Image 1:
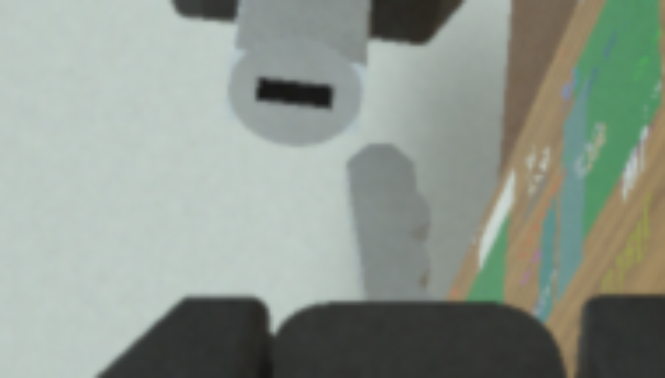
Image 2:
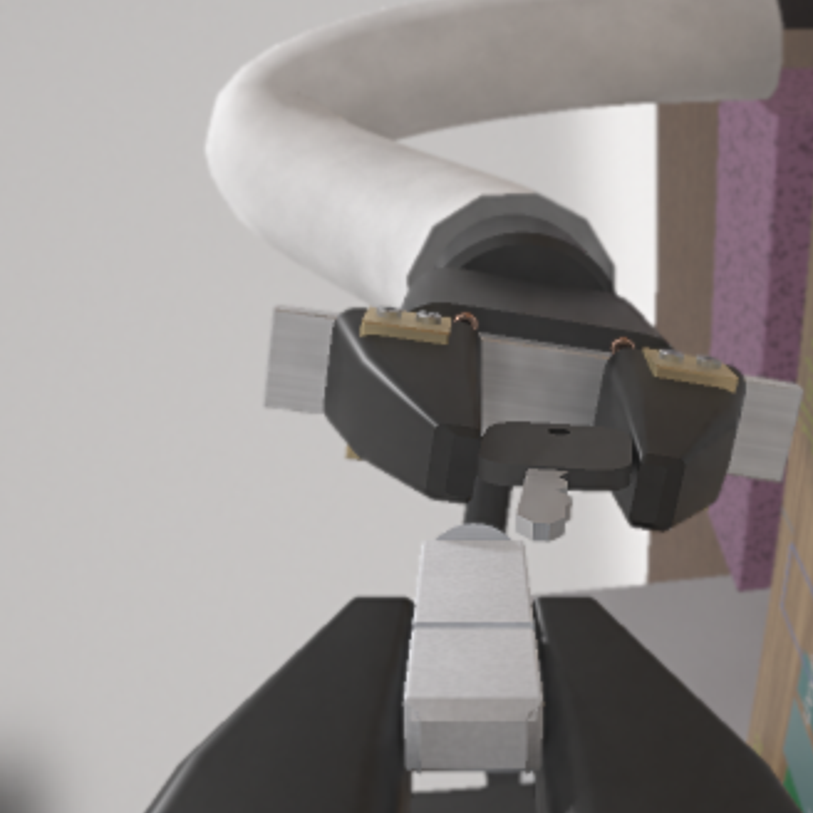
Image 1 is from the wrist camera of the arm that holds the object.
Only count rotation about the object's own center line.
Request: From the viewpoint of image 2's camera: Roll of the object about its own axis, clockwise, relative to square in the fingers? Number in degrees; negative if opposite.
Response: -7
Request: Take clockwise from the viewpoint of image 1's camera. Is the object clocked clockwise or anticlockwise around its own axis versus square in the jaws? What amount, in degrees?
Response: Clockwise, 7°
